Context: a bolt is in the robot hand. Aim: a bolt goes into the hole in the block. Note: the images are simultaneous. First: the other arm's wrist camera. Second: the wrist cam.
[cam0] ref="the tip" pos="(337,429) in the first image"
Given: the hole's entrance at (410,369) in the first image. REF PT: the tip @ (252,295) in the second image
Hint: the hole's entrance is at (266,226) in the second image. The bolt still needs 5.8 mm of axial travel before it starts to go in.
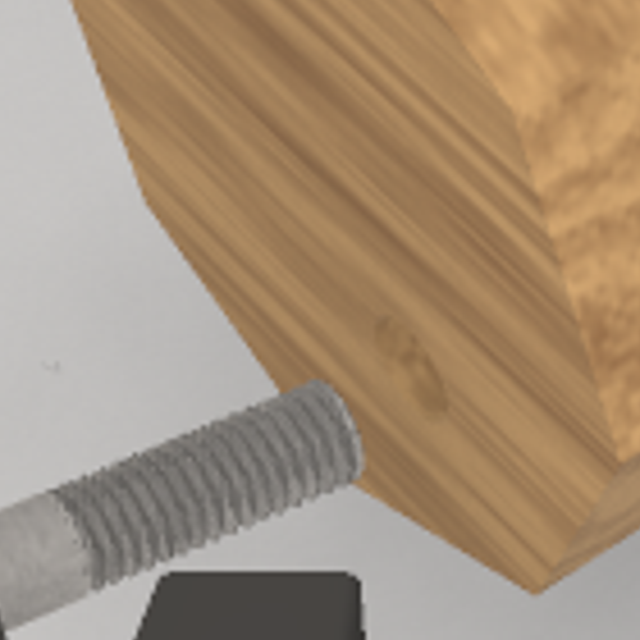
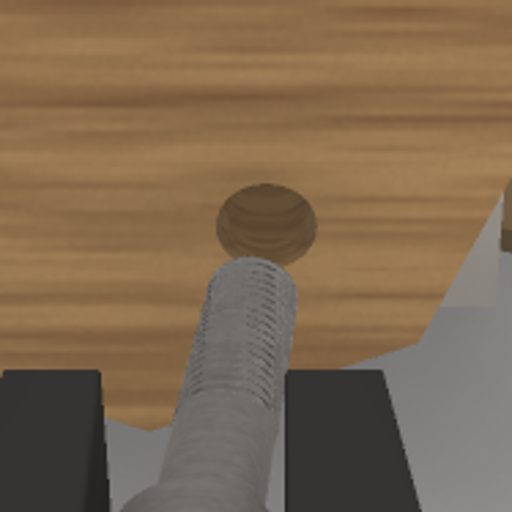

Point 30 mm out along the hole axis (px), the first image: (49,587)
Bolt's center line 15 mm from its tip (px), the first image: (148,509)
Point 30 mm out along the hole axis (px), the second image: (263,450)
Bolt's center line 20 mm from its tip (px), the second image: (226,423)
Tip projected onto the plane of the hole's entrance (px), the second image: (253,257)
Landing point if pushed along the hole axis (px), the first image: (403,389)

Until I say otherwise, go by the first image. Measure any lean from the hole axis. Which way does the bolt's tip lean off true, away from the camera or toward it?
Away

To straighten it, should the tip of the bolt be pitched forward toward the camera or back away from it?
The tip should be pitched forward toward the camera.

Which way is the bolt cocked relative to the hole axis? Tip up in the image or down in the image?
Down

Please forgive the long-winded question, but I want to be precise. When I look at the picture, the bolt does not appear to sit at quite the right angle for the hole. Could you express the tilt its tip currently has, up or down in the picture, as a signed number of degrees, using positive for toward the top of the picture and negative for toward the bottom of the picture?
-7.7°

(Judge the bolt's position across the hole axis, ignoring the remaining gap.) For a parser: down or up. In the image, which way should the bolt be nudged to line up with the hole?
up

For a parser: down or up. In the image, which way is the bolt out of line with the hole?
down

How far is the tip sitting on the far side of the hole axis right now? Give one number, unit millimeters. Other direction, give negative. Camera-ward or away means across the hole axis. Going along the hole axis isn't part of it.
3.3

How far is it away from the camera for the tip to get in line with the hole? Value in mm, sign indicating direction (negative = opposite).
-3.3

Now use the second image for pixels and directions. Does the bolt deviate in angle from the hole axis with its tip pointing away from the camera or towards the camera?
Away

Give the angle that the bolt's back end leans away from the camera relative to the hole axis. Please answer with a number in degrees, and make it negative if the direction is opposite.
-6.2
